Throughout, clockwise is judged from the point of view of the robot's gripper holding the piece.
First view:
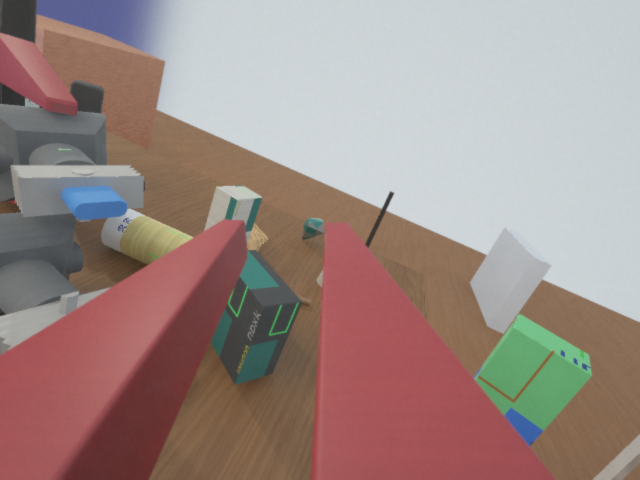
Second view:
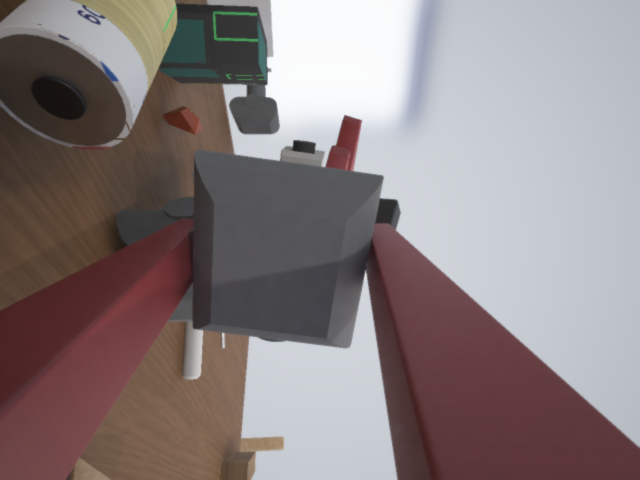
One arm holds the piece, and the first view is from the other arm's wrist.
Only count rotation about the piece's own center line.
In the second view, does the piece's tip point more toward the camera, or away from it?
Away

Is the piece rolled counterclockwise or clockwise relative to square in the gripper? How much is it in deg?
Clockwise, 7 degrees

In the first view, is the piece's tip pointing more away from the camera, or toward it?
Toward
